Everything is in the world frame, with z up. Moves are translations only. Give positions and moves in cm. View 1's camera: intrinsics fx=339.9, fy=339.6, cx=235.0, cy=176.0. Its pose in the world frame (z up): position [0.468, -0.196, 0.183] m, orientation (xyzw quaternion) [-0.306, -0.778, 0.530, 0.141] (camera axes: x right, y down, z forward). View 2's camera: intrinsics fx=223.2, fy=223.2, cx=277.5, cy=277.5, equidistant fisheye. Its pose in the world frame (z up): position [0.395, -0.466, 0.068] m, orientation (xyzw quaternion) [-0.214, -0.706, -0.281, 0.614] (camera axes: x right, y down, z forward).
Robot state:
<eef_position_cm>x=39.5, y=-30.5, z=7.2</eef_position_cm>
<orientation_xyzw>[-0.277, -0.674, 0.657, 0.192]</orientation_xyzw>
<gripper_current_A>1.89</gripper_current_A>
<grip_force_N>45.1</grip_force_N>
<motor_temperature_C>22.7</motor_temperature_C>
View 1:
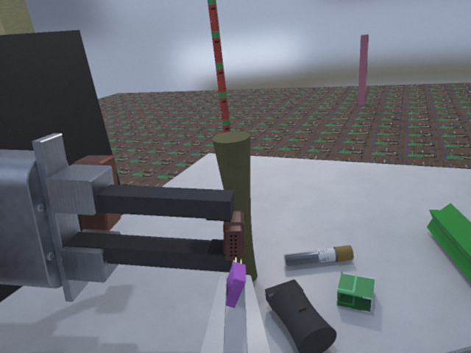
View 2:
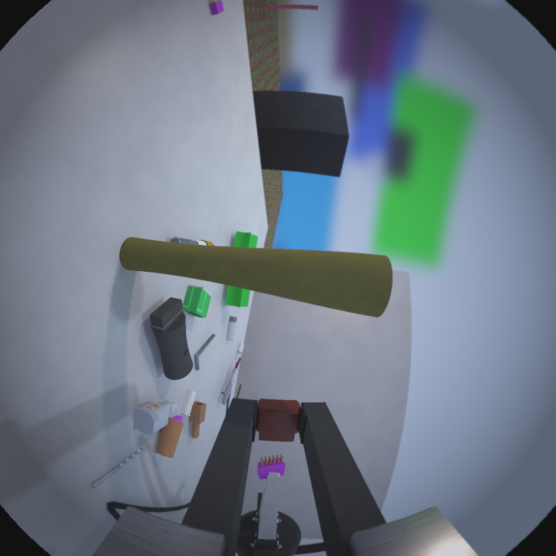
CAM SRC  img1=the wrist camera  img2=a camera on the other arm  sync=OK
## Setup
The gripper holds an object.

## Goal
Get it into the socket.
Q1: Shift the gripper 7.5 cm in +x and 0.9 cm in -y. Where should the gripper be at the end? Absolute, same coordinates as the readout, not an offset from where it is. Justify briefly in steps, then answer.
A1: Now at x=39.5, y=-30.5, z=7.2
Move by x=7.5, y=-0.9, z=0.0
x: 39.5 + 7.5 = 47.0
y: -30.5 - 0.9 = -31.4
z: 7.2 + 0.0 = 7.2
Answer: x=47.0, y=-31.4, z=7.2
